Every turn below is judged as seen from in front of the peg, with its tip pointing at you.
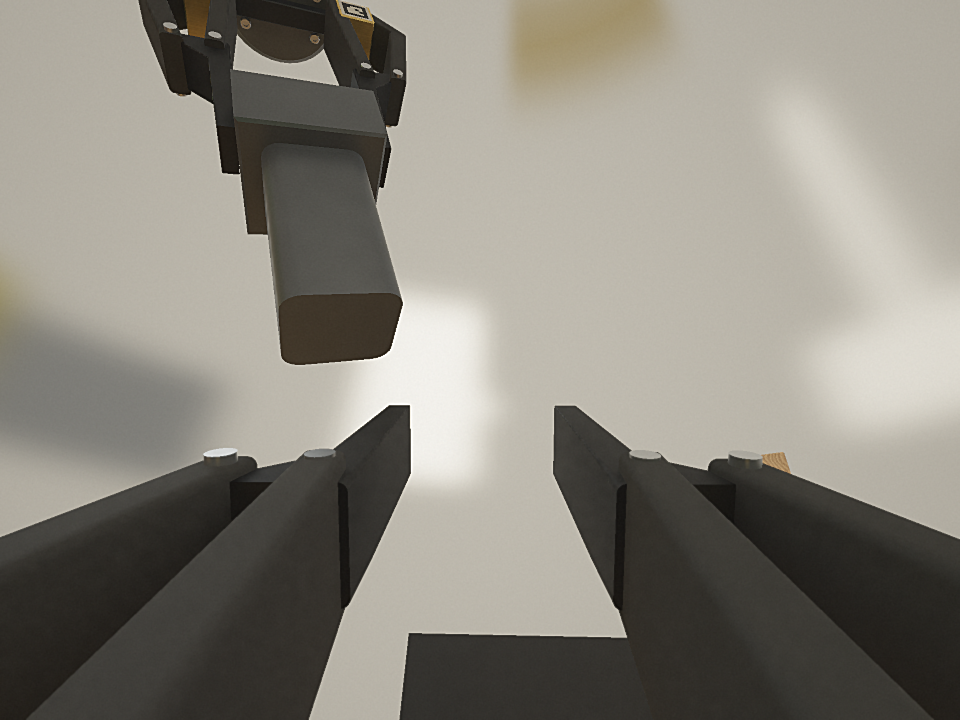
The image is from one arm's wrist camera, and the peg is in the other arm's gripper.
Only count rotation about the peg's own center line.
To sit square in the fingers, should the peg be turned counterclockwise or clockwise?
clockwise
